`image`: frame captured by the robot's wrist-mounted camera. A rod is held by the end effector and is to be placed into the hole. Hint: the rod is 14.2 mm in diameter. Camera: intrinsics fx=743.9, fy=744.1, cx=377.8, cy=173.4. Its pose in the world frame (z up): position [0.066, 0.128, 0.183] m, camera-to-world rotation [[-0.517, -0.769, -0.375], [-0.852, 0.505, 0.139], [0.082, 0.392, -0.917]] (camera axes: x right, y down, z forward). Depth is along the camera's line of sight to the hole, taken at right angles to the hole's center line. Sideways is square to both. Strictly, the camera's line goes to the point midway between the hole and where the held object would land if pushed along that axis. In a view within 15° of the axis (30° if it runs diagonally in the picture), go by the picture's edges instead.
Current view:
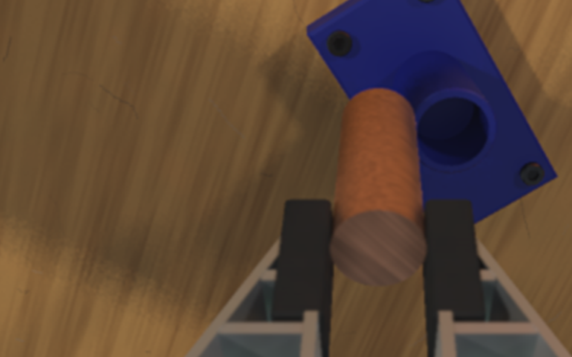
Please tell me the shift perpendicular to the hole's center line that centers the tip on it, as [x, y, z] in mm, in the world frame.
[-11.5, -11.1, 0.0]
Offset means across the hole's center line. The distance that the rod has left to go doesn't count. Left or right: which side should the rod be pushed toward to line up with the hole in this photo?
right
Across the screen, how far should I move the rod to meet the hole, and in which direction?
13.0 mm to the right
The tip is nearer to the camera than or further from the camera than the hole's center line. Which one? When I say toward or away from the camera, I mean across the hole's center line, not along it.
nearer
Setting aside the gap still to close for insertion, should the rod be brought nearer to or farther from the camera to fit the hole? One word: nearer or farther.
farther
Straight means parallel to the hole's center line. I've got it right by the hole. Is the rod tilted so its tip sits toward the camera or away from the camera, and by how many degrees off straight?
Tip toward the camera, 7°
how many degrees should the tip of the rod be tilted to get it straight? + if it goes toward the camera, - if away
-7°
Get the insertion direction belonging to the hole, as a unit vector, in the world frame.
[0.00, 0.00, -1.00]
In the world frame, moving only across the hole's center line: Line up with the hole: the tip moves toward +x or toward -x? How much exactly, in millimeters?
11.5 mm -x
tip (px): [378, 121]
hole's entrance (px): [453, 132]
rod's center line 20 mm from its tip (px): [378, 177]
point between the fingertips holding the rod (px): [378, 228]
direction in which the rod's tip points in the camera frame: [0.00, -0.53, 0.85]
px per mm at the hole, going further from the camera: 4.6
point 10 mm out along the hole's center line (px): [462, 150]
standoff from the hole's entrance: 4.1 mm
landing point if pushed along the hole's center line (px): [376, 115]
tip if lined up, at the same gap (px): [456, 139]
